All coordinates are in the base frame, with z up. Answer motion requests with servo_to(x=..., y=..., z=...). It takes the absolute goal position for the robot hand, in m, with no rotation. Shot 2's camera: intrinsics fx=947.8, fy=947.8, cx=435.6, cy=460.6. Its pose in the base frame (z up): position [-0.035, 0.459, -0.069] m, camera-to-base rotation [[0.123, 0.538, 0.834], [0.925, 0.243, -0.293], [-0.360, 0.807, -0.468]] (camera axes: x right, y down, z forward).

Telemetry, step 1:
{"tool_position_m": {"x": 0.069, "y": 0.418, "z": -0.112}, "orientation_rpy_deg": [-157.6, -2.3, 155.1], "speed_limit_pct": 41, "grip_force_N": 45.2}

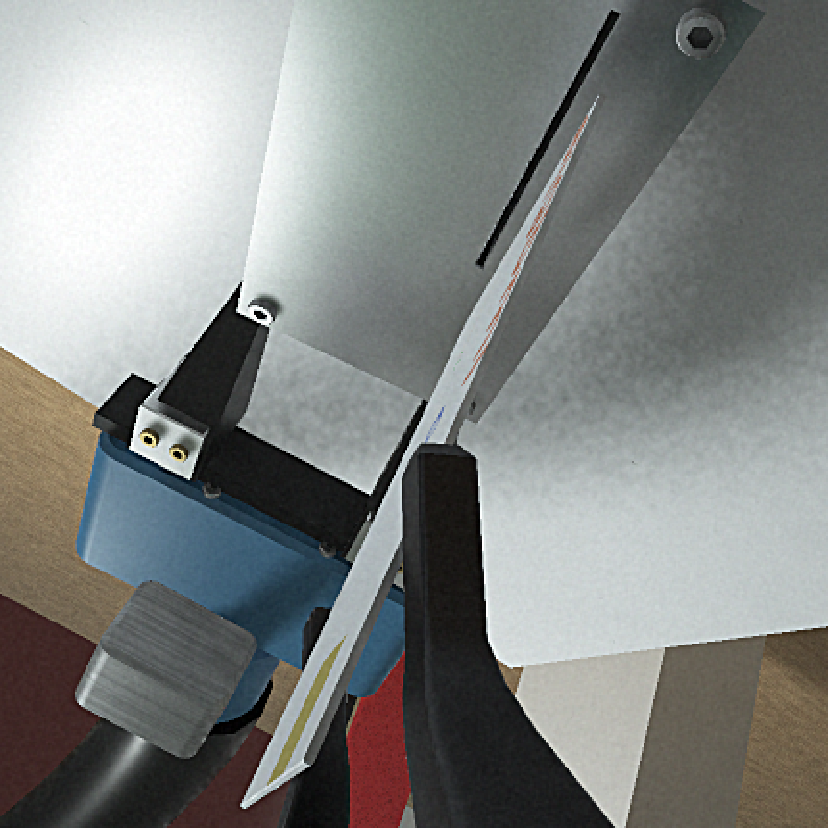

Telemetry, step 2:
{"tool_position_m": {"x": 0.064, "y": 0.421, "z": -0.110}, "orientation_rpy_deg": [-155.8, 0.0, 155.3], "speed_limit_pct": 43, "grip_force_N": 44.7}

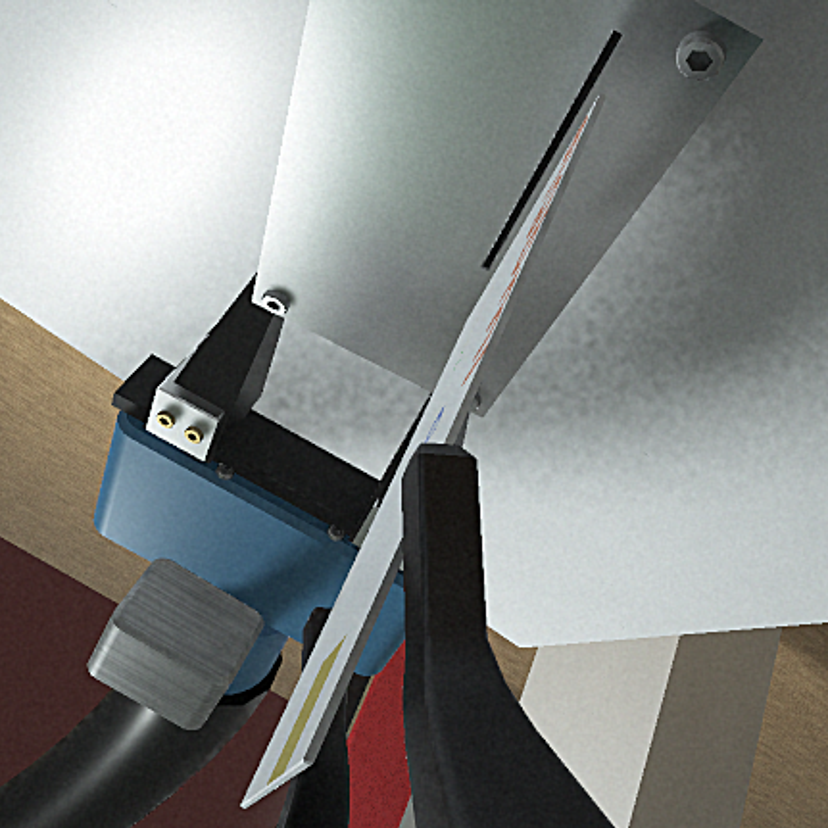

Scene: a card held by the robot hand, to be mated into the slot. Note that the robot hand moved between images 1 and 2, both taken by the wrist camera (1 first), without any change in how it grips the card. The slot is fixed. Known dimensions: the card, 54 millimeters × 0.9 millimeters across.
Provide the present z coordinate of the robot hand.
-0.110

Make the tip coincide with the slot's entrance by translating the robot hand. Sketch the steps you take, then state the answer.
Now at {"x": 0.064, "y": 0.421, "z": -0.110}
Move by {"x": 0.002, "y": -0.002, "z": -0.014}
x: 0.064 + 0.002 = 0.066
y: 0.421 - 0.002 = 0.419
z: -0.110 - 0.014 = -0.124
Answer: servo_to(x=0.066, y=0.419, z=-0.124)

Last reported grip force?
44.7 N
